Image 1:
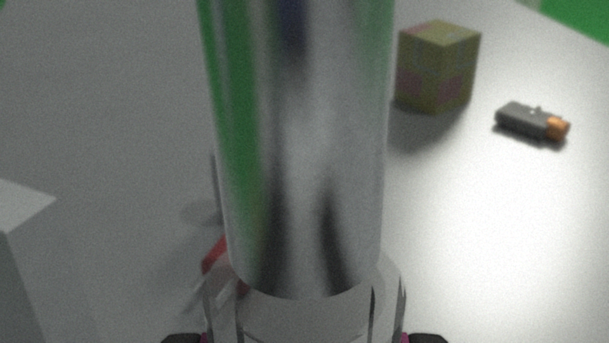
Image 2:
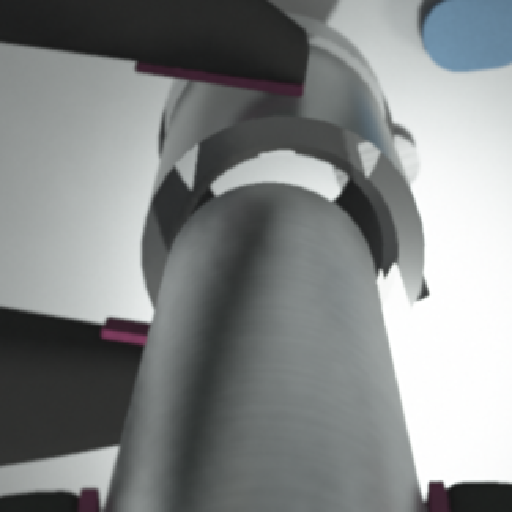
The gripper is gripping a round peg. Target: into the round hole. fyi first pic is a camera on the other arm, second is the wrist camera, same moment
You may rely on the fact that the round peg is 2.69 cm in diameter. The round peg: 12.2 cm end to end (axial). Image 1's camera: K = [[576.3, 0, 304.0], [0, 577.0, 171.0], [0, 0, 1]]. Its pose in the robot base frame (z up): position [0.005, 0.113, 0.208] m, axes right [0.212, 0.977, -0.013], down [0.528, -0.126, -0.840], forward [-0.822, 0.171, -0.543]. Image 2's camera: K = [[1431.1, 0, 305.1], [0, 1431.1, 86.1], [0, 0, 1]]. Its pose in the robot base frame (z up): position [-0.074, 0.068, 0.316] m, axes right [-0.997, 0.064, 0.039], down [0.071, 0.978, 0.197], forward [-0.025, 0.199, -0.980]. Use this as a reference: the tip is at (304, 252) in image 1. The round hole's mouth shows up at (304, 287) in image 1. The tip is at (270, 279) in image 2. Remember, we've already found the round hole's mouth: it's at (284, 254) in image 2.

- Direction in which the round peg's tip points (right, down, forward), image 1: [0.03, 0.83, 0.56]
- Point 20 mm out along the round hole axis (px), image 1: (304, 203)
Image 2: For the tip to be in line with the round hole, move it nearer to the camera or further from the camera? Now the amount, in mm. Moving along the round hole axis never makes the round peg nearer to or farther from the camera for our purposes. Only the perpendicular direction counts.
Further, 0.3 mm
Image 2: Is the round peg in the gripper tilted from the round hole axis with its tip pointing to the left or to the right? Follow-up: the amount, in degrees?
Right, 1°
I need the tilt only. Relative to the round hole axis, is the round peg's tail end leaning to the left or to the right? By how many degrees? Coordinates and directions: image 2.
Left, 1°
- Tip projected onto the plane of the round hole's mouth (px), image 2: (269, 253)
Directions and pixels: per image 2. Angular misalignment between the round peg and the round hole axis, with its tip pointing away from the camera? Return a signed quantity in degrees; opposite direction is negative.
2
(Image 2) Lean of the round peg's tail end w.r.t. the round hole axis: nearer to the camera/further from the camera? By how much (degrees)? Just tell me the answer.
Nearer, 2°
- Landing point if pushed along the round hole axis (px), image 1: (304, 294)
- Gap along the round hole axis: 10.5 mm
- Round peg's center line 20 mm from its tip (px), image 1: (301, 159)
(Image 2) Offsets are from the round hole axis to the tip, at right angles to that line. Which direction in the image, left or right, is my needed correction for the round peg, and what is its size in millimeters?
Right, 2.0 mm
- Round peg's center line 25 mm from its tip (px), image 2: (268, 349)
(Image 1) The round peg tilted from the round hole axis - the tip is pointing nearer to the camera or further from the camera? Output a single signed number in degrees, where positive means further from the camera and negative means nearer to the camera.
1
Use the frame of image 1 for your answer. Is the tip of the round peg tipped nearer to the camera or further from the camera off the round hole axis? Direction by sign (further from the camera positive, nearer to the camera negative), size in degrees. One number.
1
